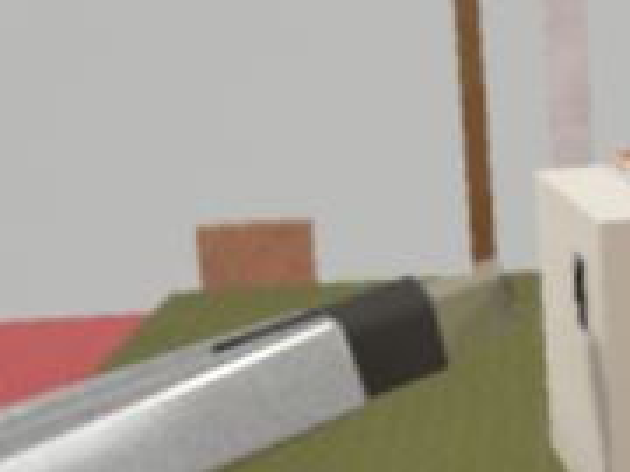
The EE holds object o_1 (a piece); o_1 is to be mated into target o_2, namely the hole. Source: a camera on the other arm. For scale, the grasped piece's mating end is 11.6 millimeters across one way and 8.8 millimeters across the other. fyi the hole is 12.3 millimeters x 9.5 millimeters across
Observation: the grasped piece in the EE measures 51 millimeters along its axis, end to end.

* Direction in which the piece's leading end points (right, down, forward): [0.90, -0.34, 0.29]
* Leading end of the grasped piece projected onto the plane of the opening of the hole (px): (580, 284)
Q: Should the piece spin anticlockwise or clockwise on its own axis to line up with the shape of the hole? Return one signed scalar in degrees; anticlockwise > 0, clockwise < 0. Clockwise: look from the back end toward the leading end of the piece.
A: 16
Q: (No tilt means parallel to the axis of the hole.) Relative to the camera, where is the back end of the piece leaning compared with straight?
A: Toward the camera
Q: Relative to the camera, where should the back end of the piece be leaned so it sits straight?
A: Away from the camera
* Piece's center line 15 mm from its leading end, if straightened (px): (425, 299)
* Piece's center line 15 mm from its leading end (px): (431, 320)
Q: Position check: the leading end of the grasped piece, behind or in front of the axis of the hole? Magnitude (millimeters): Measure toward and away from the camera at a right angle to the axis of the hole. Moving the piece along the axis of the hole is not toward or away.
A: Hard to tell from this view: somewhere between 11.0 mm in front and 3.0 mm behind. I'd look again from closer, or from another side.
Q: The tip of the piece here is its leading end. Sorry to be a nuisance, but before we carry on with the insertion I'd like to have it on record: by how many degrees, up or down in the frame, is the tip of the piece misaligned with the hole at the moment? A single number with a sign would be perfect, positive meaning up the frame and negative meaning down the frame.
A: +15°
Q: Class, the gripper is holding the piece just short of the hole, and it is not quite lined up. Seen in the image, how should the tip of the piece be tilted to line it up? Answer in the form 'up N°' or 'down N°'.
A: down 15°
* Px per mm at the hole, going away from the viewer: 1.1
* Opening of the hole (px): (581, 292)
